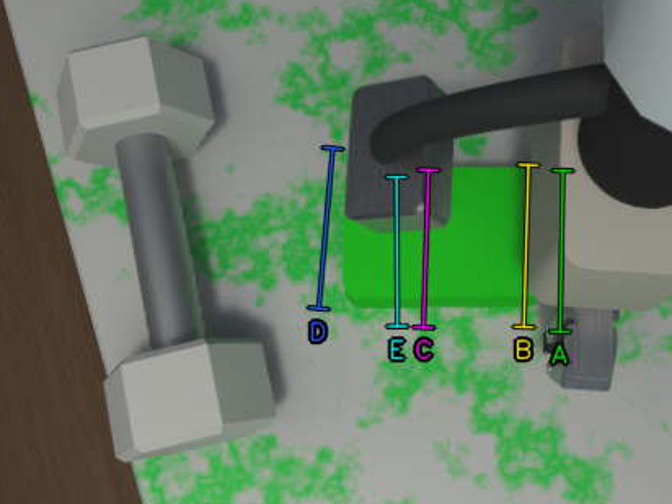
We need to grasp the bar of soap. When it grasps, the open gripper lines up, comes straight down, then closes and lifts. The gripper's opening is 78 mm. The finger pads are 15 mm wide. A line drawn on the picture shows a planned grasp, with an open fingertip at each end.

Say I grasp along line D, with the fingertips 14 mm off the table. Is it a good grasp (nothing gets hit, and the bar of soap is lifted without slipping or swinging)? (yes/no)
no
